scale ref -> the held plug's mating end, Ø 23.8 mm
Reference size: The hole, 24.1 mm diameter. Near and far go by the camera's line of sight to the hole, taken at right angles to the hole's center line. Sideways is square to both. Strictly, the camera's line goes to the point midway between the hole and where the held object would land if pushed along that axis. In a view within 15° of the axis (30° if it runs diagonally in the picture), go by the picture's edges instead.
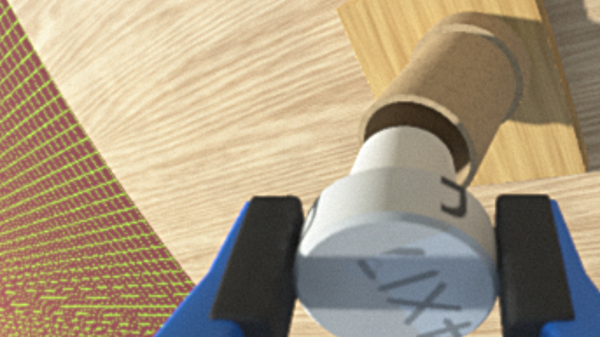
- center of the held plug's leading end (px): (405, 167)
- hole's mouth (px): (415, 151)
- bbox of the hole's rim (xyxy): [364, 101, 470, 197]
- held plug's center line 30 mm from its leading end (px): (396, 274)
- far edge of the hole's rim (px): (392, 185)
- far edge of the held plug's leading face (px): (385, 199)
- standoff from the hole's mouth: 5.9 mm
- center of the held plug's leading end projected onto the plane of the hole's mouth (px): (415, 151)
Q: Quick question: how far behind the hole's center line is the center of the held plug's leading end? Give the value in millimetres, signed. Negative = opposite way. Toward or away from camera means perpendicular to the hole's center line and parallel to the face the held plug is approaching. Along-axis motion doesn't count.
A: 0.0
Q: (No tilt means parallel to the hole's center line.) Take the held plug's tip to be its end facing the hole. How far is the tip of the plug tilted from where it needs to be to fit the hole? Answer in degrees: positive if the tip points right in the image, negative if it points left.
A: -16.5°
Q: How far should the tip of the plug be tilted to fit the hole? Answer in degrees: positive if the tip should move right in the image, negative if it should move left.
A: +16.5°
